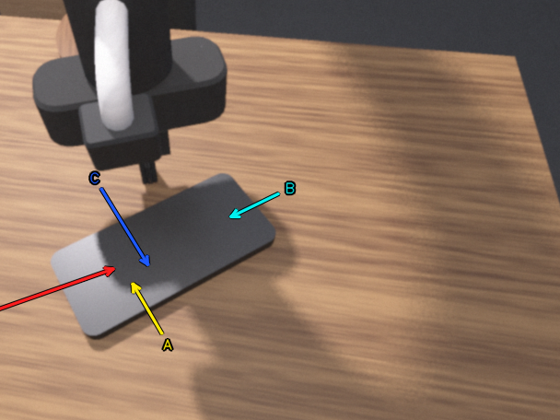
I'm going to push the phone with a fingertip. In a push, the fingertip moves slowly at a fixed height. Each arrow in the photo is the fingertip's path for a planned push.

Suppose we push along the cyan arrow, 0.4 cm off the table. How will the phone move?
It slides along with almost no turn.
